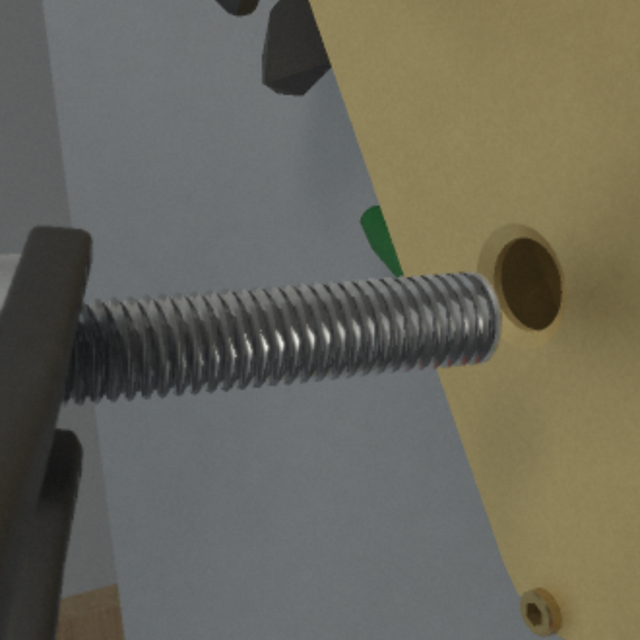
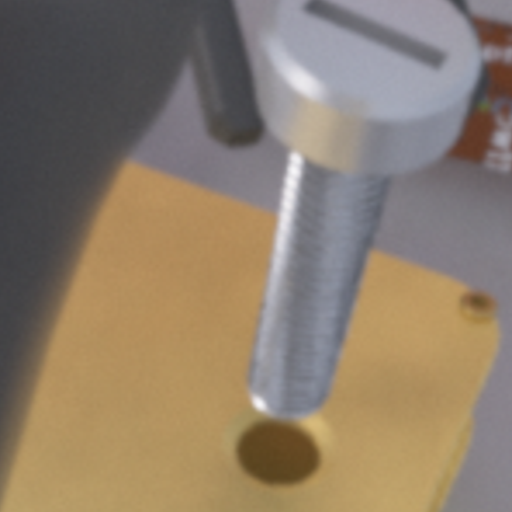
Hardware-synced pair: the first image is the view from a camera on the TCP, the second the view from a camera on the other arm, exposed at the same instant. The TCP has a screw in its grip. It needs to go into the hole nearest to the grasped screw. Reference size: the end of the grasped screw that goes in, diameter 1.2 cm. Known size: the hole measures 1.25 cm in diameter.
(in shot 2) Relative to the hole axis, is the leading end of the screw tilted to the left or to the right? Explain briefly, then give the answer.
Leading end at (288, 386)
50 mm back along its center line: (349, 136)
If it were straight, that would be at (329, 94)
The difference has a component of 24.6 px to the right
At about 8.86 px/mm, that's 24.6 / 8.86 = 2.8 mm
Its back end leans asin(2.8 / 50) = 3° that way, so its leading end points to the left
Final answer: Left
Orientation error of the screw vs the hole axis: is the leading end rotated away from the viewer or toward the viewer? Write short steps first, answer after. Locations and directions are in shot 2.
Leading end at (288, 386)
50 mm back along its center line: (349, 136)
If it were straight, that would be at (329, 94)
The difference has a component of 35.4 px toward the viewer
At about 5.3 px/mm, that's 35.4 / 5.3 = 6.7 mm
Its back end leans asin(6.7 / 50) = 8° that way, so its leading end points away from the viewer
Final answer: Away
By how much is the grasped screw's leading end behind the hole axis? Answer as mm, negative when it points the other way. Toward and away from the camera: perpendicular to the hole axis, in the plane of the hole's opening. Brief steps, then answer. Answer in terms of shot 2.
Shot 2: leading end at (288, 386), hole at (279, 445)
Shot 1: leading end at (477, 317), hole at (519, 286)
Let g be the gap along the axis, d the offset away from shot 2's camera, and s the offset to the right in shot 2
s ≈ 0.0 mm
In shot 2 it looks 8.3 mm out along the axis: 0.63 g + 0.77 d = 8.3
In shot 1 it looks 5.6 mm out along the axis: 0.75 g - 0.34 d + 0.57 s = 5.6
Solving: g = 9.0 mm, d = 3.4 mm
Final answer: 3.4
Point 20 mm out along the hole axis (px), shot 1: (392, 309)
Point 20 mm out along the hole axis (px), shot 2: (293, 349)
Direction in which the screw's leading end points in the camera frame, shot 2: [-0.15, 0.62, 0.77]
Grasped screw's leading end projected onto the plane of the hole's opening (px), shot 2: (282, 427)
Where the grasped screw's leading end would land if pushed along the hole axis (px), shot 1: (532, 306)
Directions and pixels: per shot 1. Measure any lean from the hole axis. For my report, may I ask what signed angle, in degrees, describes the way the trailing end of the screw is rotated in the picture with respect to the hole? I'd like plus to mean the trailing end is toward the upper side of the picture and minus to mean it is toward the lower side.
+5°
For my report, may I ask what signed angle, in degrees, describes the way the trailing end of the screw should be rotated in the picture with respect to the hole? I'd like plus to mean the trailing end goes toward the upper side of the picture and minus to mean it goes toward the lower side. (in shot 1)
-5°
